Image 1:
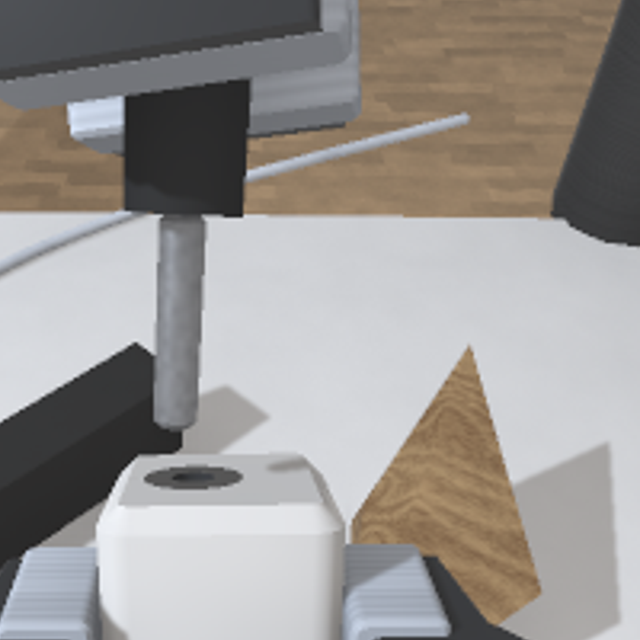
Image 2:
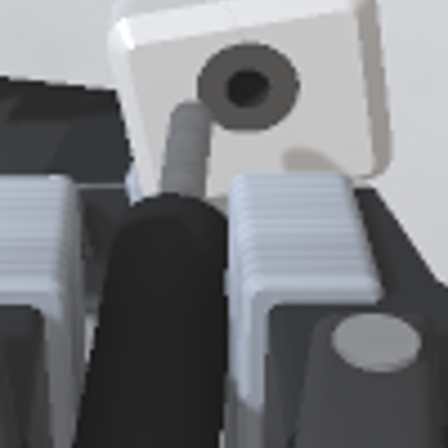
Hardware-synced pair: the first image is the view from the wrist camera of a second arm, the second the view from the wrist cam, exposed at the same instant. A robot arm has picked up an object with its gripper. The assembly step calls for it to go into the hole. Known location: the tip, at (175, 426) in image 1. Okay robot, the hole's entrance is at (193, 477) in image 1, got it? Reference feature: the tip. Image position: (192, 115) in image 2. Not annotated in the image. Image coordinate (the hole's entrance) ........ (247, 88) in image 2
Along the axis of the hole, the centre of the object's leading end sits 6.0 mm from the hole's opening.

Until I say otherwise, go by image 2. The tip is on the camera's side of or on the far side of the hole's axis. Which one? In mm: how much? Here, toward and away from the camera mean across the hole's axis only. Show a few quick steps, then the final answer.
Image 2: tip at (192, 115), hole at (247, 88)
Image 1: tip at (175, 426), hole at (193, 477)
Let g be the gap along the axis, d the offset away from image 2's camera, and s the offset to the right in image 2
s ≈ -5.2 mm
In image 2 it looks 2.2 mm out along the axis: 0.48 g + 0.87 d + 0.04 s = 2.2
In image 1 it looks 4.7 mm out along the axis: 0.97 g - 0.05 d + 0.23 s = 4.7
Solving: g = 6.0 mm, d = -0.6 mm
Final answer: 0.6 mm to the camera's side
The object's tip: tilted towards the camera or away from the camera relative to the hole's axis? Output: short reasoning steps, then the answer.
If it were straight, the object would be seen about 30° from end-on
It's seen about 35° from end-on
Its tail end leans 35 - 30 = 5° away from the camera, so its tip points towards the camera
Final answer: towards
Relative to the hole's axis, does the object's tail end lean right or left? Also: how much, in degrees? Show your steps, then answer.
Tip at (192, 115)
30 mm back along its center line: (160, 347)
If it were straight, that would be at (184, 324)
The difference has a component of 24.7 px left
At about 13.75 px/mm, that's 24.7 / 13.75 = 1.8 mm
Its tail end leans asin(1.8 / 30) = 3° that way, so its tip points right
Final answer: 3 degrees left
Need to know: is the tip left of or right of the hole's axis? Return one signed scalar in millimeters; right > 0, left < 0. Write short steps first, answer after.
Tip at (192, 115), hole at (247, 88)
Gap along the axis ≈ 6.0 mm
Pushed straight in, it lands at (193, 84)
Its miss has a component of 54.1 px left
Scale that way ≈ 10.46 px/mm
Offset = 54.1 / 10.46 = 5.2 mm
Final answer: -5.2
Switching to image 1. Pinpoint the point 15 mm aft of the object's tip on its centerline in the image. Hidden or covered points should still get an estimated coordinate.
(181, 252)
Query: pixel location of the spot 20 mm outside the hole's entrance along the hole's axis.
(189, 263)
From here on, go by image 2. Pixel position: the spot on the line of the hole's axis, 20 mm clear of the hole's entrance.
(251, 206)
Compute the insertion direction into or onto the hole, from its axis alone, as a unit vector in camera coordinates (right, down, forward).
[0.09, -0.58, 0.81]
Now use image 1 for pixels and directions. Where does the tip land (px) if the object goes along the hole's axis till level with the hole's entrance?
(176, 490)
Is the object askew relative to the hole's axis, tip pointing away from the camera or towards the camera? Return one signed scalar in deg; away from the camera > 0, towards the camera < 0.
+4
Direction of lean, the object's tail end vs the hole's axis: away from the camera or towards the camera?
towards
